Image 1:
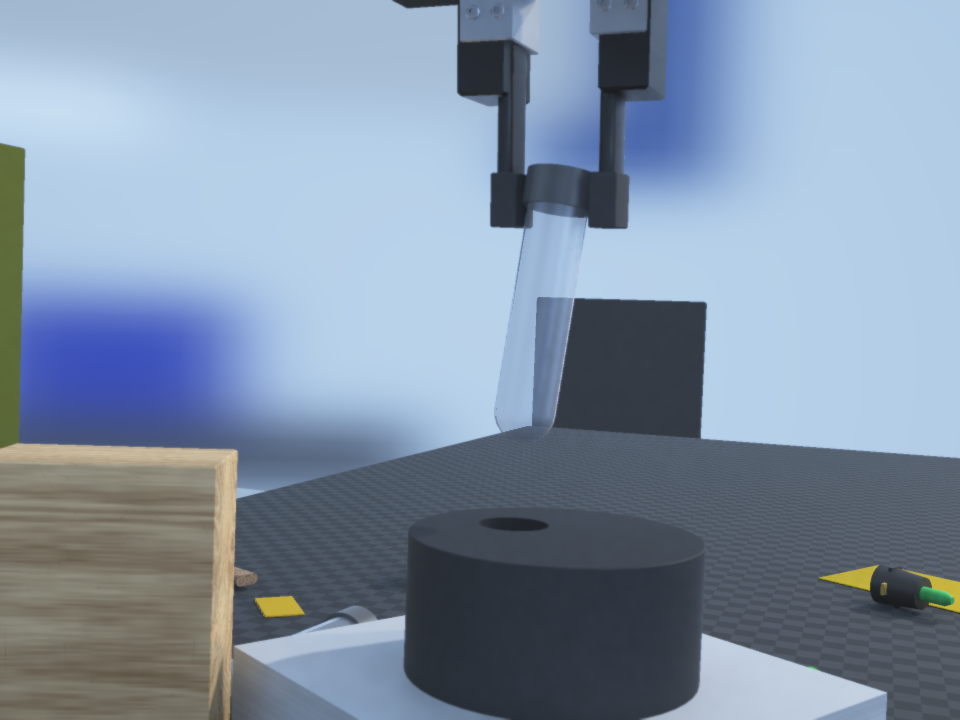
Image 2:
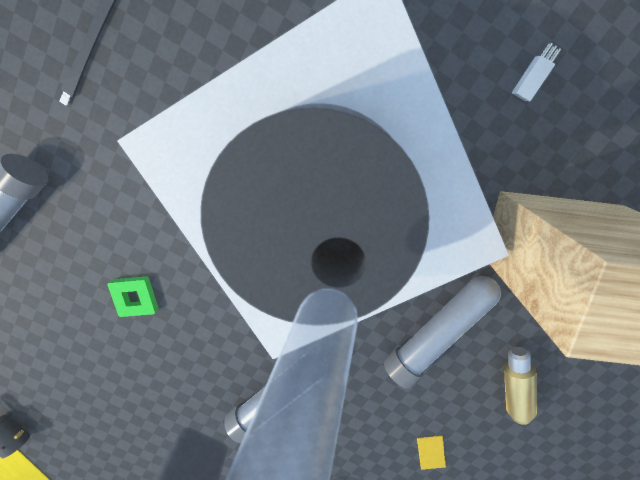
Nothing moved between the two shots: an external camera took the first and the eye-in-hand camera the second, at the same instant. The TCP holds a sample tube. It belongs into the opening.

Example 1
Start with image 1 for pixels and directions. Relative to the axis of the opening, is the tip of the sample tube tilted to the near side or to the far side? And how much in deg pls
near side, 4.1 degrees
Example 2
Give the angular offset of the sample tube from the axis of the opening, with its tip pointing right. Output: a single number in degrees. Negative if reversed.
-7.0
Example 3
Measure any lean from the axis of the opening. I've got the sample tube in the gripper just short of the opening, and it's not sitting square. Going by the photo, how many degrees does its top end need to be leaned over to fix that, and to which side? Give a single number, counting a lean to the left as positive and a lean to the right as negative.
7.0°
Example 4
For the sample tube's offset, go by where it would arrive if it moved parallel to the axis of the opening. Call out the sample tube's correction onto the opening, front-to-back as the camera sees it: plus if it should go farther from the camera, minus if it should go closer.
-3.8 mm
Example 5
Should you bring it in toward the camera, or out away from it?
In toward the camera
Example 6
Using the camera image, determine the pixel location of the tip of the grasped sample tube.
(519, 442)
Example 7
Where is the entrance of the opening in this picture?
(513, 524)
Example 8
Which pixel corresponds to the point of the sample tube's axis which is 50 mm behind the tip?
(545, 286)
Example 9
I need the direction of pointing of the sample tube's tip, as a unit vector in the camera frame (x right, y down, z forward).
[-0.16, 0.99, -0.03]
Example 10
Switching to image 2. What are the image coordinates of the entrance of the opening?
(338, 263)
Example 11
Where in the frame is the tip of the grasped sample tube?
(332, 303)
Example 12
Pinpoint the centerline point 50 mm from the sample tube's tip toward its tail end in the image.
(296, 421)
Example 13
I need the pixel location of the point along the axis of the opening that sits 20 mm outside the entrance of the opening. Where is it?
(337, 286)
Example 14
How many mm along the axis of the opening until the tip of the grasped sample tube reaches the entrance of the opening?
25.3 mm
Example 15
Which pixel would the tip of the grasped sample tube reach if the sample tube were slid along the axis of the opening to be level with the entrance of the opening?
(334, 271)
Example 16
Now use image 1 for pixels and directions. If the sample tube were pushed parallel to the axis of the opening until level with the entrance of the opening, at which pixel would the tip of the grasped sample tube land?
(516, 521)
